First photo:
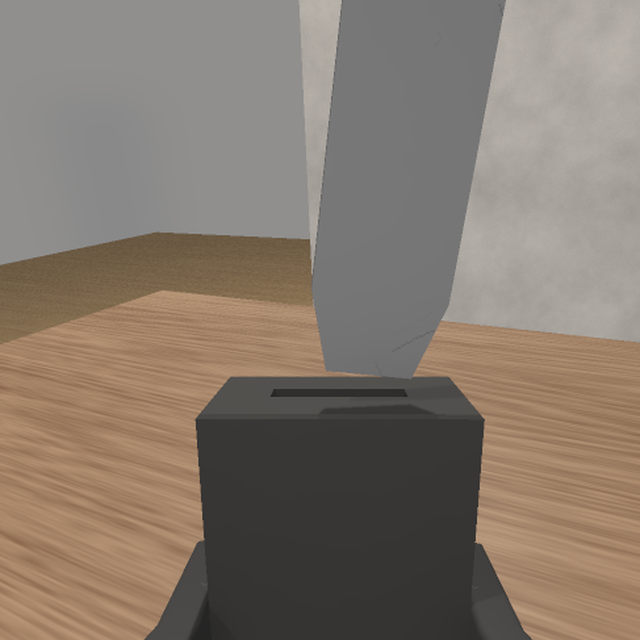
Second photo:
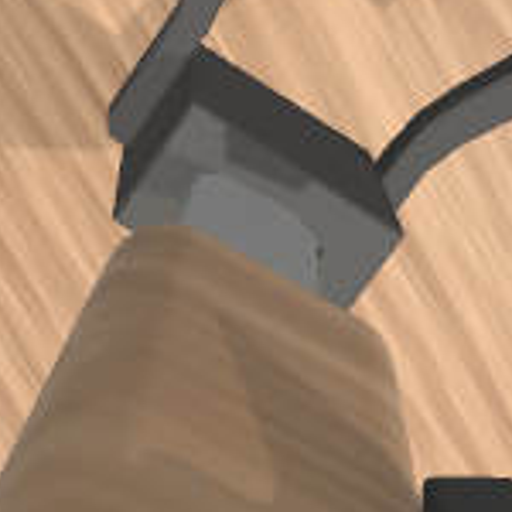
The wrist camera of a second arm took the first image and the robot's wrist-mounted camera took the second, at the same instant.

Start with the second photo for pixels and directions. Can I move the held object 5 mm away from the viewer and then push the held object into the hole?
No. Tilt the held object's tail end 4 degrees to the right and 7 degrees away from the viewer, pivoting on its tip. Roll it 5 degrees clockwise, as seen from its tail end. Then make that move, and slide it straight in.
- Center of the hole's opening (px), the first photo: (338, 392)
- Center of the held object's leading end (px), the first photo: (368, 373)
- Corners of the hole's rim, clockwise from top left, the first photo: (273, 388), (404, 389), (407, 397), (270, 396)
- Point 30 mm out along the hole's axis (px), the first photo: (339, 94)
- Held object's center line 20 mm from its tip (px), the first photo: (398, 165)
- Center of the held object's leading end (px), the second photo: (255, 196)
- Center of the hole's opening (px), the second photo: (258, 228)
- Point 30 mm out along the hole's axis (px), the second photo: (275, 344)
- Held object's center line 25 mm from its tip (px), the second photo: (247, 259)
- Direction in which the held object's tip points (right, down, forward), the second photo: [0.11, -0.16, 0.98]
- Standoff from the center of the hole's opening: 3 mm
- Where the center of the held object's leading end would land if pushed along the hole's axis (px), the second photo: (254, 187)
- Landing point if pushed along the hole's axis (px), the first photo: (367, 402)
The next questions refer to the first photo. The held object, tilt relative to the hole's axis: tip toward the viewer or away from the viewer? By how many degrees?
2 degrees away
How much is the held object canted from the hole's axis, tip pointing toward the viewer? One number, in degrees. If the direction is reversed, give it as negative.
-2
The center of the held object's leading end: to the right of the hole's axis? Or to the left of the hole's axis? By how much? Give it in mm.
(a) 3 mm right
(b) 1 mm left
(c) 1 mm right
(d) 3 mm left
a
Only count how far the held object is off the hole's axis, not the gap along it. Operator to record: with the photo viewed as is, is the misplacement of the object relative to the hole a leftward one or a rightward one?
Rightward
